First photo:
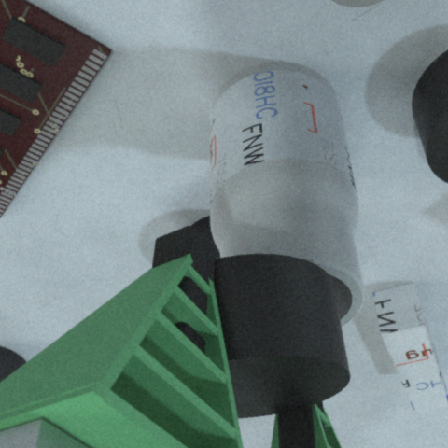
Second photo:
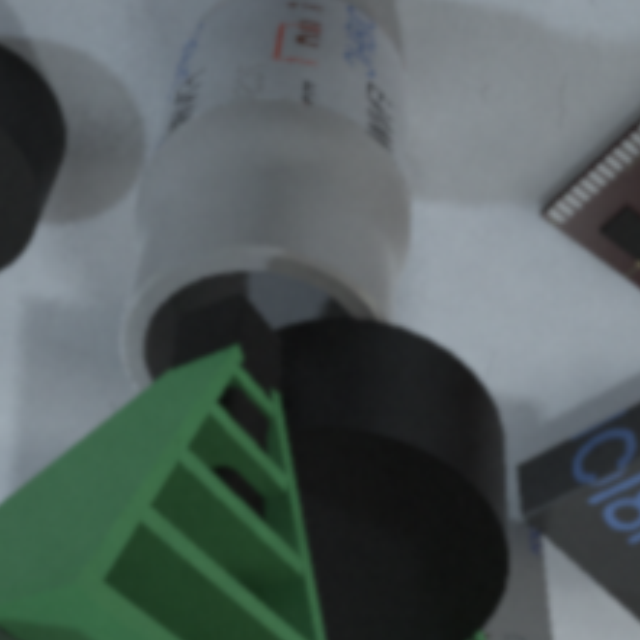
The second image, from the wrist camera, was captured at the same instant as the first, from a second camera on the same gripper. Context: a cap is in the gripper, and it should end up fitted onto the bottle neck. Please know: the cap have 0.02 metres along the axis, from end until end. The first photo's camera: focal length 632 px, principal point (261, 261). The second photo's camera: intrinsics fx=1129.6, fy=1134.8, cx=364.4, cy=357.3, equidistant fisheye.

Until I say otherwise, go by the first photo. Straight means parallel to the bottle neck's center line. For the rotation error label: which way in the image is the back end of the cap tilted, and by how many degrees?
Right, 3°
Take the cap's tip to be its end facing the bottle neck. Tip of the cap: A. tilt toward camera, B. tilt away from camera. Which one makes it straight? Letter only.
B
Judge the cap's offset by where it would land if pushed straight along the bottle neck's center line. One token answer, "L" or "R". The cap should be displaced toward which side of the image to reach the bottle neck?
R
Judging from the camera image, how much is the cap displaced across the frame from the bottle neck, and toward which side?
10.3 mm toward the left
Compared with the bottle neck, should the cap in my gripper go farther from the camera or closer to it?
It should go farther from the camera.
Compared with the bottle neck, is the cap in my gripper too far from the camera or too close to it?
It's too close to the camera.
